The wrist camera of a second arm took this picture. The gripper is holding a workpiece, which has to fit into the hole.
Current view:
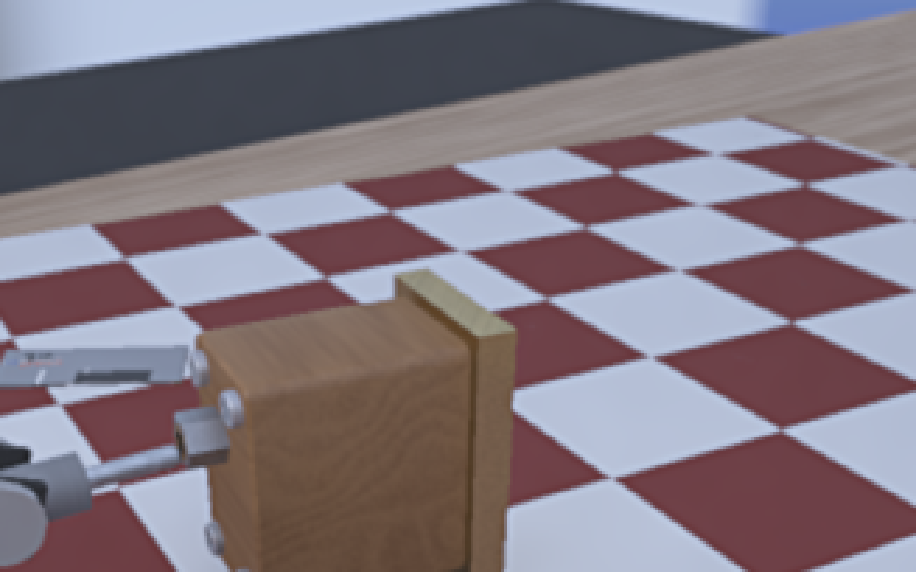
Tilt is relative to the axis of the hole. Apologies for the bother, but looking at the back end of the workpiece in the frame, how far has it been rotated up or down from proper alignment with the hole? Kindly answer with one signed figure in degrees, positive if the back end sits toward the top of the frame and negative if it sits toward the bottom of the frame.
-3°
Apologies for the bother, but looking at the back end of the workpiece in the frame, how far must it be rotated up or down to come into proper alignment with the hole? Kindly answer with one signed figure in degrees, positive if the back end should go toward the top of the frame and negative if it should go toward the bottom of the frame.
+3°
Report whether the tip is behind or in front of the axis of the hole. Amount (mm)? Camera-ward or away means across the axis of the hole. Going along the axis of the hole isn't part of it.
Hard to tell from this view: somewhere between 7.0 mm in front and 3.0 mm behind. A closer look or another angle would help.
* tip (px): (179, 454)
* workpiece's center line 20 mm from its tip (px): (70, 484)
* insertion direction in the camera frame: [0.92, -0.22, 0.33]
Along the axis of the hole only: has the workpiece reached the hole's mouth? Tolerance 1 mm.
yes
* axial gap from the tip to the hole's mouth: 0.5 mm
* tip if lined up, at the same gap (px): (177, 443)
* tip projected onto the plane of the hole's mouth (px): (181, 454)
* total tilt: 6°
